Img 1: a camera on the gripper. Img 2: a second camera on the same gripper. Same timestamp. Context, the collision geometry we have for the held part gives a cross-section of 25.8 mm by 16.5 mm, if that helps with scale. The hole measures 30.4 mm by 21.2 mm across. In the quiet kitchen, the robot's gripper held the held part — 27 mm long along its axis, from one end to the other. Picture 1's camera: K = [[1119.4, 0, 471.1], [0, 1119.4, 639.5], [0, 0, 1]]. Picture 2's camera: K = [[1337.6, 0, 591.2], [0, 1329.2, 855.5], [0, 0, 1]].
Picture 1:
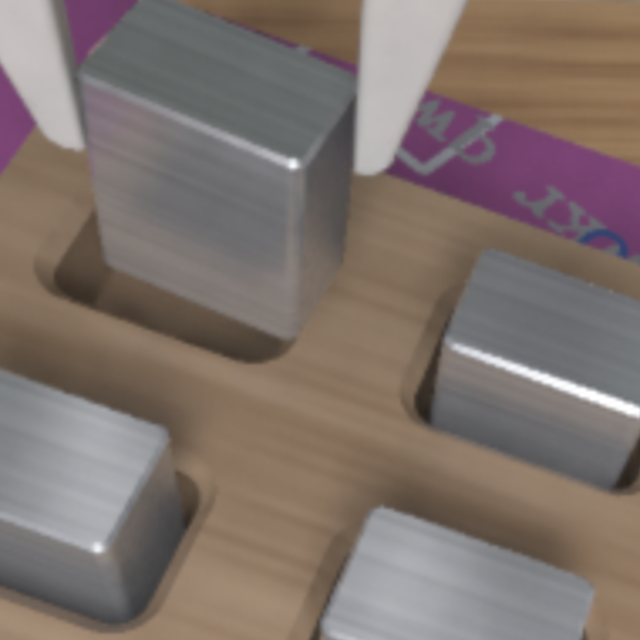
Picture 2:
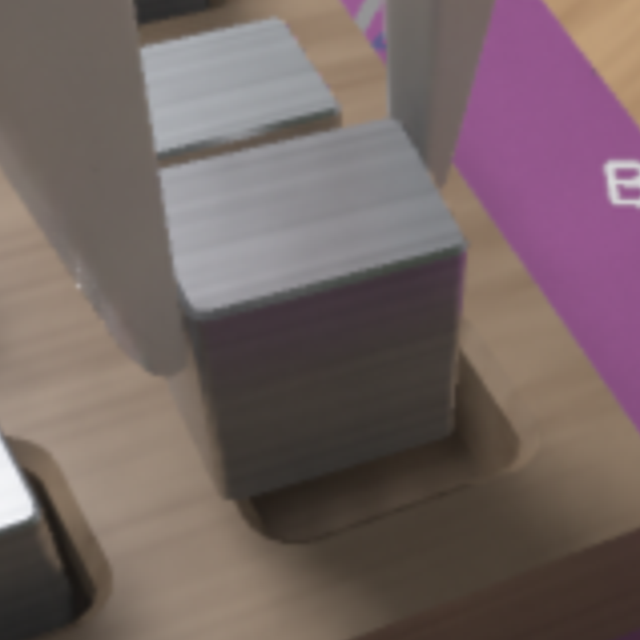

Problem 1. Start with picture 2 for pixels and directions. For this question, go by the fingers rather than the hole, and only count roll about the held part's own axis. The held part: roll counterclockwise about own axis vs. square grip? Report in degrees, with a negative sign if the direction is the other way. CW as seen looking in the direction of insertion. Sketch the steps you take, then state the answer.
Across its lower end, its midline runs from [198, 442] to [420, 378]
Square in the fingers, that would run from [224, 476] to [394, 347]
So it's rolled about 23° clockwise
=> -23
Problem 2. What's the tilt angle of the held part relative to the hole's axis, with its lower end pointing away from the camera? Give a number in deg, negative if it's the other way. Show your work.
Lower end at [312, 409]
20 mm back along its center line: [303, 267]
If it were straight, that would be at [301, 257]
The difference has a component of 10.0 px towards the camera
At about 8.09 px/mm, that's 10.0 / 8.09 = 1.2 mm
Its rear end leans asin(1.2 / 20) = 3° that way, so its lower end points away from the camera
=> +3
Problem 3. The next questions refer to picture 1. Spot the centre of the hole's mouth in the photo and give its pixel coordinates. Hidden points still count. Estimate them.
[189, 257]
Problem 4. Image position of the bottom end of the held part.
[226, 261]
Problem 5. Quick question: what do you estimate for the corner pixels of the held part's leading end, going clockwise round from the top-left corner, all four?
[165, 186], [341, 259], [291, 341], [105, 264]
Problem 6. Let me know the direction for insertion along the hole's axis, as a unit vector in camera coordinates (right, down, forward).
[-0.14, 0.40, 0.91]
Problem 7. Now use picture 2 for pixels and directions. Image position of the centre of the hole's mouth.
[365, 418]
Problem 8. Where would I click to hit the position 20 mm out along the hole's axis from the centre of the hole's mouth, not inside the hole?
[363, 272]
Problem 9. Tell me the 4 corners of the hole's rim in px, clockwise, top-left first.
[192, 390], [446, 311], [535, 446], [276, 538]
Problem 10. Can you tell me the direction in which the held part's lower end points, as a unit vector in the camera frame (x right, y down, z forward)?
[-0.15, 0.34, 0.93]
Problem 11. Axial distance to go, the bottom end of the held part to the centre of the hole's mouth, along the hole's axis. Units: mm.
2.8 mm
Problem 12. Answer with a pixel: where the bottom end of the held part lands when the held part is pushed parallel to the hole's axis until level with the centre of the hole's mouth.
[313, 428]
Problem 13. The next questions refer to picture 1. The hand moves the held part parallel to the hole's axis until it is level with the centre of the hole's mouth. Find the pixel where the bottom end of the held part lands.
[228, 277]
